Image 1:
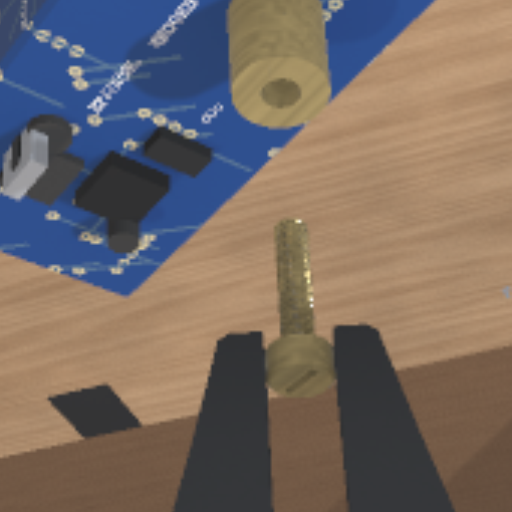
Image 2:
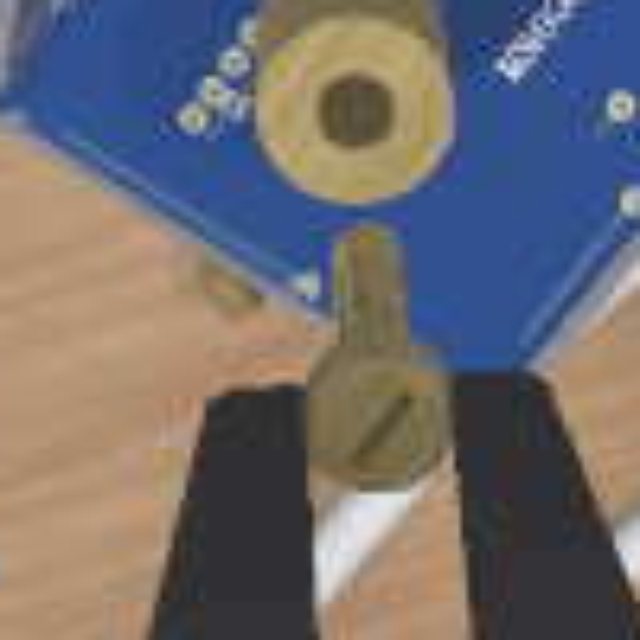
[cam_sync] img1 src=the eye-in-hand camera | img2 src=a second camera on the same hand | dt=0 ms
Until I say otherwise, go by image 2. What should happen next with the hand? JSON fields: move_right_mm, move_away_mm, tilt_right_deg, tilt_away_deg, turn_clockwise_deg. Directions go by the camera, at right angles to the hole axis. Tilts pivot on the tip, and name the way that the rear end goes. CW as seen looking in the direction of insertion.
{"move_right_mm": 0.0, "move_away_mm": 0.0, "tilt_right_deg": 0, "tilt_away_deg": 0, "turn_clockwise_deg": 0}
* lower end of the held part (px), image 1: [290, 227]
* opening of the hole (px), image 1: [281, 93]
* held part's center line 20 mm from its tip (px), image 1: [300, 372]
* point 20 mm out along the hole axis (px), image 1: [290, 222]
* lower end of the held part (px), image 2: [365, 252]
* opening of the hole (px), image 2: [355, 112]
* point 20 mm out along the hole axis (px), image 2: [365, 247]
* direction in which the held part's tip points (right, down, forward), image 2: [-0.07, -0.55, 0.83]
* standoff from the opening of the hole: 20.8 mm
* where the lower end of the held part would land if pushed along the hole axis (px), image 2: [355, 111]
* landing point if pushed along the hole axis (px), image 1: [281, 93]
